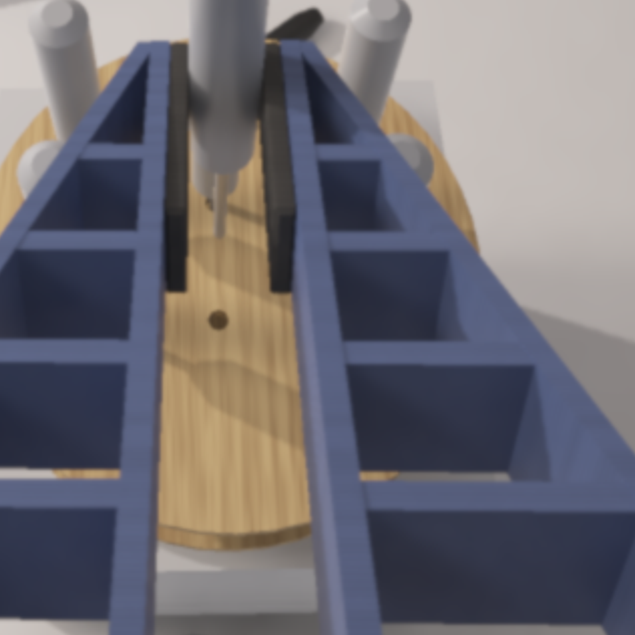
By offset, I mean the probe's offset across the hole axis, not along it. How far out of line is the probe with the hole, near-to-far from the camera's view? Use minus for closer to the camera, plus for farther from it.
+4.2 mm
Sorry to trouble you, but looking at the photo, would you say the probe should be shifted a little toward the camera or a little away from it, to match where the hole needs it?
toward
